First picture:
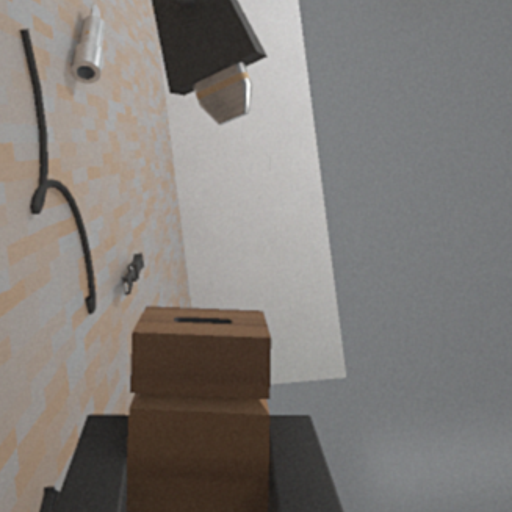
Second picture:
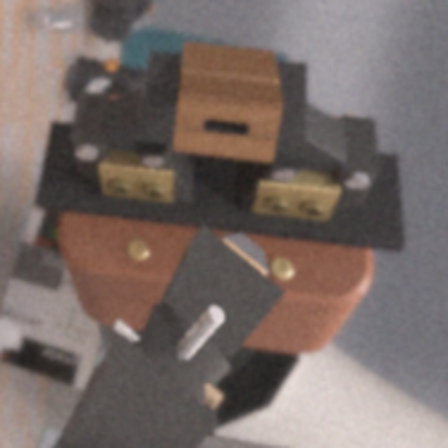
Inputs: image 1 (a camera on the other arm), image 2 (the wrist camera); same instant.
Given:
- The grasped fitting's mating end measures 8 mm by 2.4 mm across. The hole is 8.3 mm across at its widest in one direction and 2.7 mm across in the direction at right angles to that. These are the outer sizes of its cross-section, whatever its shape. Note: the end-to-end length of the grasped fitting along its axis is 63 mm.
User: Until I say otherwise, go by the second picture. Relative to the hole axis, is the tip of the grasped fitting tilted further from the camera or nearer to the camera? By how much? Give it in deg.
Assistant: 9° further

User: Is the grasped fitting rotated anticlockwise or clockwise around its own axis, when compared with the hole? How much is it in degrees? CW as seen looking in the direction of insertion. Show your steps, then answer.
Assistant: Across its tip, its midline runs from (237, 234) to (262, 255)
Matched to the hole, that would run from (235, 239) to (265, 250)
So it's rolled about 24° clockwise
So: 24° clockwise

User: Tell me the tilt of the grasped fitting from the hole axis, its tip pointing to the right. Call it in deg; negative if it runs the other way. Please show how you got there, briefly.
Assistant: Tip at (250, 244)
30 mm back along its center line: (168, 371)
If it were straight, that would be at (260, 419)
The difference has a component of 90.2 px to the left
At about 9.05 px/mm, that's 90.2 / 9.05 = 10.0 mm
Its back end leans asin(10.0 / 30) = 19° that way, so its tip points to the right
So: 19

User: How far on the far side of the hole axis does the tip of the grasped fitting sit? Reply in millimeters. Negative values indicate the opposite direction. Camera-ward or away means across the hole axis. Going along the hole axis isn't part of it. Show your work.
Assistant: The second picture: tip at (250, 244), hole at (226, 127)
The first picture: tip at (233, 119), hole at (203, 320)
Let g be the gap along the axis, d the offset away from the second picture's camera, and s the offset to the right in the second picture
s ≈ 3.0 mm
In the second picture it looks 17.1 mm out along the axis: 0.5 g + 0.86 d - 0.02 s = 17.1
In the first picture it looks 26.1 mm out along the axis: 0.96 g - 0.28 d + 0.04 s = 26.1
Solving: g = 28.1 mm, d = 3.6 mm
So: 3.6
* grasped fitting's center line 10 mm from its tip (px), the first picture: (210, 53)
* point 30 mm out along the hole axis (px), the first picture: (209, 107)
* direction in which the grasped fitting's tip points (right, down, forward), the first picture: [0.32, 0.93, -0.16]
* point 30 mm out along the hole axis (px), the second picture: (228, 233)
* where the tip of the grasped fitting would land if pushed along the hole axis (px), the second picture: (244, 143)
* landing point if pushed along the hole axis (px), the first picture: (228, 328)
